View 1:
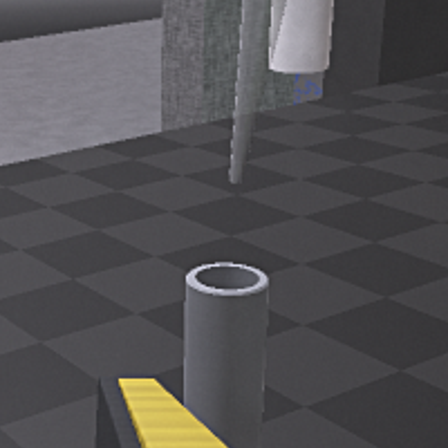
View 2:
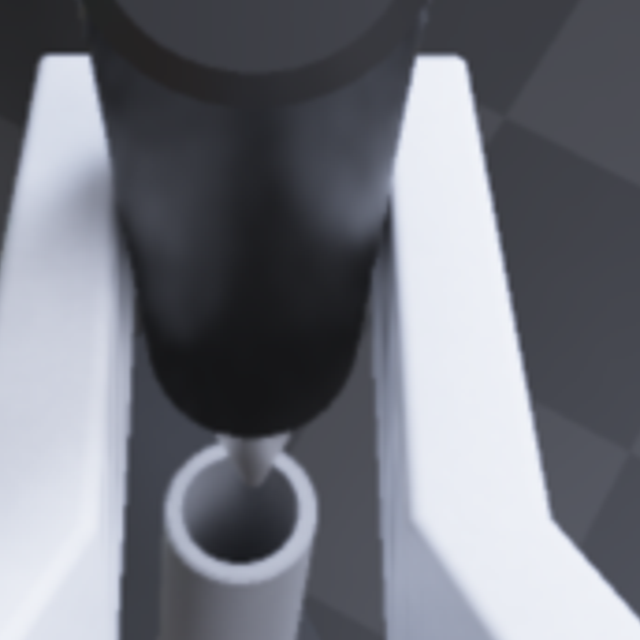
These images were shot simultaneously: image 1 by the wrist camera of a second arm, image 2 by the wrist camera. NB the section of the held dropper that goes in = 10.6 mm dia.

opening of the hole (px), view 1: [227, 277]
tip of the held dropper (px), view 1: [235, 182]
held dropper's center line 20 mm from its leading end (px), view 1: [253, 69]
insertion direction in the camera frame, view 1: [0.06, 0.93, 0.35]
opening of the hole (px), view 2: [240, 509]
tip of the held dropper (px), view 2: [253, 474]
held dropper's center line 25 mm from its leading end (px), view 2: [253, 420]
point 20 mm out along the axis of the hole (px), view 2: [250, 414]
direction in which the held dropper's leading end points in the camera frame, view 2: [-0.11, 0.34, 0.94]
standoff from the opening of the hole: 16.5 mm
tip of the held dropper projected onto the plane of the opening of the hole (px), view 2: [244, 550]
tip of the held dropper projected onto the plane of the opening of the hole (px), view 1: [232, 269]

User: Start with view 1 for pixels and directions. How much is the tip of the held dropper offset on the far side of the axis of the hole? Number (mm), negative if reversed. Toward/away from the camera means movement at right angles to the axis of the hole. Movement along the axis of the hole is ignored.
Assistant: 4.1

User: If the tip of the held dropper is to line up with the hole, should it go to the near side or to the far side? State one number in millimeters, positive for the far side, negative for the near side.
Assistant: -4.1

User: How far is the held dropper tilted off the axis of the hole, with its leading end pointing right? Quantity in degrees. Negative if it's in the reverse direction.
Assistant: -7

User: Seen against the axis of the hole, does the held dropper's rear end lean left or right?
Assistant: right

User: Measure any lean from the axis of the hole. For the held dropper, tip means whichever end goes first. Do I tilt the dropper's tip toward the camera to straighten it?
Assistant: No.
